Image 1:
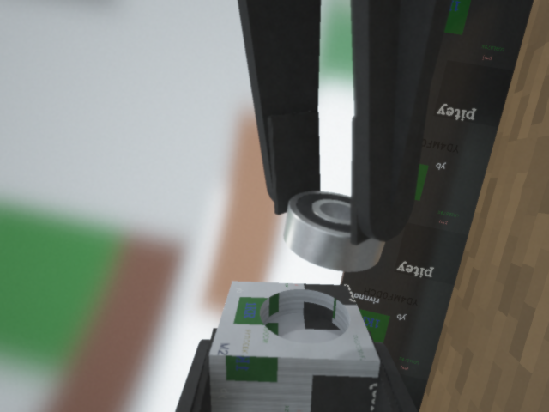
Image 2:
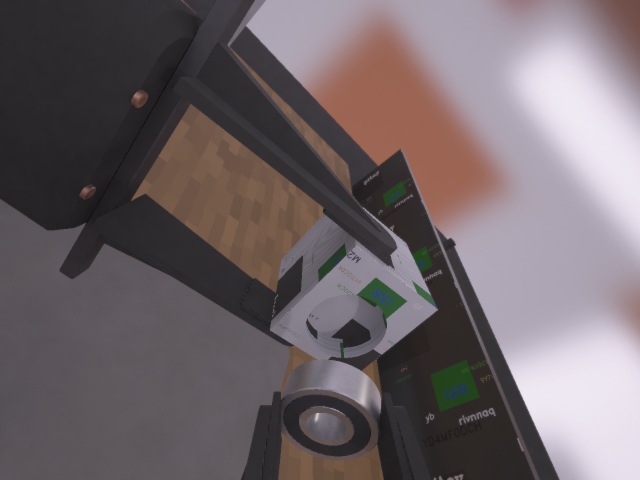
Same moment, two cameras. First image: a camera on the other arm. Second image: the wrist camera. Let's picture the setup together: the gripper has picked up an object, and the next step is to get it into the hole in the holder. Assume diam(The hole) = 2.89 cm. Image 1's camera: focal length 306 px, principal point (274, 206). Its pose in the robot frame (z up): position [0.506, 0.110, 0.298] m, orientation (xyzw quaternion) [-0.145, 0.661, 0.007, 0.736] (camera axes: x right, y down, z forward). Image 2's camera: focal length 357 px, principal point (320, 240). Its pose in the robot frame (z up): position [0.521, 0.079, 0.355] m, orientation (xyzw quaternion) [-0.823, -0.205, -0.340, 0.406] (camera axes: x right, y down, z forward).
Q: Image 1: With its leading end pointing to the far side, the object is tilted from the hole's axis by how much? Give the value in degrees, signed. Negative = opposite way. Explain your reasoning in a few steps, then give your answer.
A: If it were straight, the object would be seen about 69° from end-on
It's seen about 61° from end-on
Its tail end leans 69 - 61 = 8° to the near side, so its leading end points to the far side
Final answer: 8
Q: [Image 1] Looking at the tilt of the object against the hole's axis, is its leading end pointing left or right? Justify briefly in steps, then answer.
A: Leading end at (330, 241)
10 mm back along its center line: (338, 211)
If it were straight, that would be at (333, 208)
The difference has a component of 5.1 px right
At about 3.61 px/mm, that's 5.1 / 3.61 = 1.4 mm
Its tail end leans asin(1.4 / 10) = 8° that way, so its leading end points left
Final answer: left
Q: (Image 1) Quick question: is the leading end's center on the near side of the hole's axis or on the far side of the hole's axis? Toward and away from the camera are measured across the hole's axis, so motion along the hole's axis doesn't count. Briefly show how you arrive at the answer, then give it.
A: Image 1: leading end at (330, 241), hole at (304, 312)
Image 2: leading end at (332, 396), hole at (346, 327)
Let g be the gap along the axis, d the offset away from image 1's camera, and s the offset to the right in image 1
s ≈ 6.6 mm
In image 1 it looks 20.4 mm out along the axis: 0.83 g + 0.56 d - 0.02 s = 20.4
In image 2 it looks -6.3 mm across the axis (right is positive): 0.57 d - 0.83 s = -6.3
Solving: g = 25.7 mm, d = -1.4 mm
Final answer: near side
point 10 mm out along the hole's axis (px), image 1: (306, 284)
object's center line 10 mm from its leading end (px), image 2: (326, 426)
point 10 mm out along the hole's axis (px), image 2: (348, 348)
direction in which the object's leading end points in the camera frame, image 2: [0.20, -0.43, 0.88]
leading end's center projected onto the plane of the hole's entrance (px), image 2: (329, 335)
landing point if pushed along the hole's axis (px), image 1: (325, 317)
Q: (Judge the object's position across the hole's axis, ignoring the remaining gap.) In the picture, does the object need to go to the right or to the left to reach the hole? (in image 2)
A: It needs to go to the right.
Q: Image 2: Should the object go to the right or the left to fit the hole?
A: It should go to the right.
